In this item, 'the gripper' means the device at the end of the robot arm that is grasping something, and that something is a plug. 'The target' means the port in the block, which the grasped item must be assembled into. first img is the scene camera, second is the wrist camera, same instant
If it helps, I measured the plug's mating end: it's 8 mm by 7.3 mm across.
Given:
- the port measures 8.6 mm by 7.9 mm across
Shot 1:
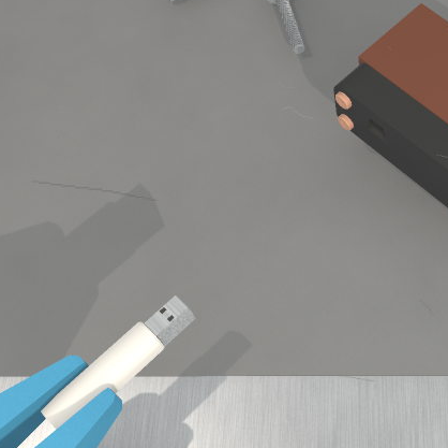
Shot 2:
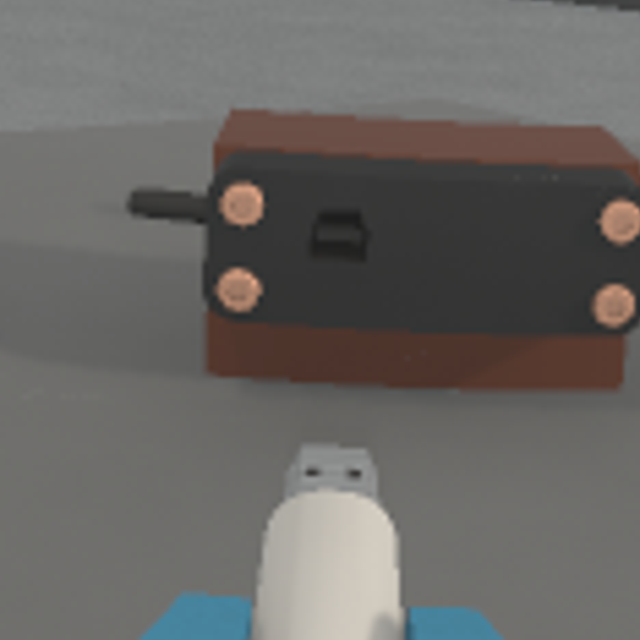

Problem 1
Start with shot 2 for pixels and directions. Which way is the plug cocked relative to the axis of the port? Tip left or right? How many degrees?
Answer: 0°
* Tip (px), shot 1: (184, 305)
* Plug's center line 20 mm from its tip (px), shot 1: (130, 354)
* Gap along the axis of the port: 83.8 mm

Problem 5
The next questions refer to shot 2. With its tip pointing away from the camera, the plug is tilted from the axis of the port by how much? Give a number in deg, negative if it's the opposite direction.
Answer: 0
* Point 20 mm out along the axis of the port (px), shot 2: (338, 275)
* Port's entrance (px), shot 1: (376, 129)
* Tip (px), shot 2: (332, 481)
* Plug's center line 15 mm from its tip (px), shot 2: (329, 560)
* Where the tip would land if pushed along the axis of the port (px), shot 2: (339, 236)

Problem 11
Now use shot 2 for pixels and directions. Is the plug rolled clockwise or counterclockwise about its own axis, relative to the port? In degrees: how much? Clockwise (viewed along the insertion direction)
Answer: 0°
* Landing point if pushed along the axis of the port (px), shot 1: (376, 130)
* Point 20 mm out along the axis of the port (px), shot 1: (335, 167)
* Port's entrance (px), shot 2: (339, 235)
